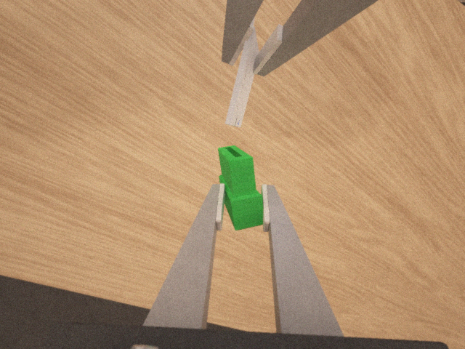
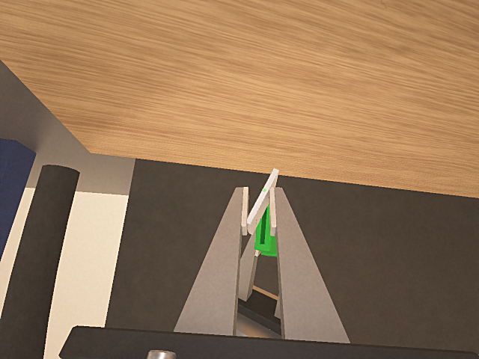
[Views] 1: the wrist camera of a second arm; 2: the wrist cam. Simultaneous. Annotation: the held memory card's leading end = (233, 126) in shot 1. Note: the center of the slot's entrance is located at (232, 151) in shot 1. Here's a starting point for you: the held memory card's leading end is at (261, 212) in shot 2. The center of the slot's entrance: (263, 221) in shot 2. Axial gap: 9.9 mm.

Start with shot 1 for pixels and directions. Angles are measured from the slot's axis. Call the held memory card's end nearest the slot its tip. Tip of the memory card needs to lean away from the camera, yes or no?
Yes
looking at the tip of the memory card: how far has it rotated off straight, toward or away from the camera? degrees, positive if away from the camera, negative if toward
-3.4°
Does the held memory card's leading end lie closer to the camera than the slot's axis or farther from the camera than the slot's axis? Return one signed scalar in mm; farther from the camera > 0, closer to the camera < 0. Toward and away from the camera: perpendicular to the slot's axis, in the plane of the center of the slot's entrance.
+2.6
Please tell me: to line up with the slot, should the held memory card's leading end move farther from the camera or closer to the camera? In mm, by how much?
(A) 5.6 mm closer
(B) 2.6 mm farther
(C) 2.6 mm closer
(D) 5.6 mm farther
C
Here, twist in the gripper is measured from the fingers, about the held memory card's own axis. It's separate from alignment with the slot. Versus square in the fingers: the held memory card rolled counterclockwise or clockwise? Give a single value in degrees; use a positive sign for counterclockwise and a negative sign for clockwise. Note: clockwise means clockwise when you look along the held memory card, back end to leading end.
-27.2
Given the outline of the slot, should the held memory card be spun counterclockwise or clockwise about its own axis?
counterclockwise
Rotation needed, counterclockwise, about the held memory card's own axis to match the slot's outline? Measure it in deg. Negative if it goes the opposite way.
+22.4
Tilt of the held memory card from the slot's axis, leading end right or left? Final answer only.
left
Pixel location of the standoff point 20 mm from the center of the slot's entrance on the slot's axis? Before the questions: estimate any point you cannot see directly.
(225, 100)
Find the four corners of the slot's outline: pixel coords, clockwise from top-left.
(224, 147), (230, 146), (242, 156), (235, 157)
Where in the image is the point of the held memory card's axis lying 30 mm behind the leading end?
(253, 47)
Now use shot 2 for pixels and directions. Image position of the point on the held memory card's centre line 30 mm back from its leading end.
(262, 196)
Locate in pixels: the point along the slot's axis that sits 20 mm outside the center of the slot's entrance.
(248, 212)
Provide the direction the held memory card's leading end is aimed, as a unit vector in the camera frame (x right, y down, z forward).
[0.08, 0.35, 0.93]
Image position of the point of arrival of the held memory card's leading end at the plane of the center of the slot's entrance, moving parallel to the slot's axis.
(268, 217)
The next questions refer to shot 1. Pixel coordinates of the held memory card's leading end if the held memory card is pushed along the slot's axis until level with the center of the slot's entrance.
(236, 149)
